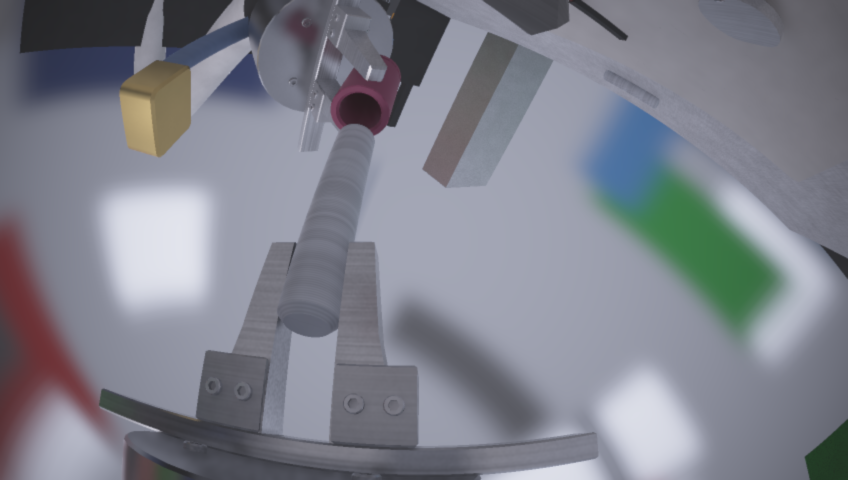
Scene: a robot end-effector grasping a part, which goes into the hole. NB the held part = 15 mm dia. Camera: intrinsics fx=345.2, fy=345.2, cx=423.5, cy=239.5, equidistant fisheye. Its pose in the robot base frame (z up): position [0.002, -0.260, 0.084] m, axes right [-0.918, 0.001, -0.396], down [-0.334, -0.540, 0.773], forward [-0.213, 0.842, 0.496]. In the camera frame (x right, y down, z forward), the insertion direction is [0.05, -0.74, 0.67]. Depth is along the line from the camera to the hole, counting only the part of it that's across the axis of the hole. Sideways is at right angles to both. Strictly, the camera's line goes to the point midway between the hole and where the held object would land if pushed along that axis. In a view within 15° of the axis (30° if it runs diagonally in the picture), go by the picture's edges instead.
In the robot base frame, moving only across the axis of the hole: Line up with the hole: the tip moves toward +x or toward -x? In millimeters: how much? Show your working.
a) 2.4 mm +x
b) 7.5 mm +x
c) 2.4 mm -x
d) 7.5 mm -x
Move to the right ≈ -2.8 mm, along [-1.00, 0.07, 0.05]
Move away from the viewer ≈ -6.1 mm, along [0.06, 0.26, 0.96]
x: -2.8 × -1.0 + -6.1 × 0.06 = 2.4 mm
=> a

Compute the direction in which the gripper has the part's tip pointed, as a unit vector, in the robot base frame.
[0.10, 0.97, -0.22]

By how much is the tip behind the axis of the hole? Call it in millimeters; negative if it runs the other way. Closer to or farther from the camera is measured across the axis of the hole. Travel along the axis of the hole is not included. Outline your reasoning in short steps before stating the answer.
Tip at [356, 138], hole at [359, 113]
Gap along the axis ≈ 8.8 mm
Pushed straight in, it lands at [360, 127]
Its miss has a component of 12.8 px away from the viewer
Scale that way ≈ 2.11 px/mm
Offset = 12.8 / 2.11 = 6.1 mm
=> 6.1

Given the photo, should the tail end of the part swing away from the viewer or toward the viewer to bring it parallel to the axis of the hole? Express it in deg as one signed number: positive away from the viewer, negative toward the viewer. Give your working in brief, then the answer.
If it were straight, the part would be seen about 34° from end-on
It's seen about 31° from end-on
Its tail end leans 34 - 31 = 3° toward the viewer, so its tip points away from the viewer
=> 3

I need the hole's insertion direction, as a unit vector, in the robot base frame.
[0.06, 0.96, -0.27]

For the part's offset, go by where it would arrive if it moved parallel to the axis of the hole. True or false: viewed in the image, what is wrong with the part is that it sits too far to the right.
True

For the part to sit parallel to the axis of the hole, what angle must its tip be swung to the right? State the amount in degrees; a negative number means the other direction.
2

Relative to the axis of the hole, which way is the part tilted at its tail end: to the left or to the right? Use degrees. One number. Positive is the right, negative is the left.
2

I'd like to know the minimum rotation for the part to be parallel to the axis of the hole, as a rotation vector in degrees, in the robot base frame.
[-3, 1, 2]
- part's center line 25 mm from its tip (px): [344, 176]
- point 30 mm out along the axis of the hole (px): [341, 154]
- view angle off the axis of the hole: 30°
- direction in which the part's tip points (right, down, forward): [0.00, -0.73, 0.69]
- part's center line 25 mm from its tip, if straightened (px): [341, 177]
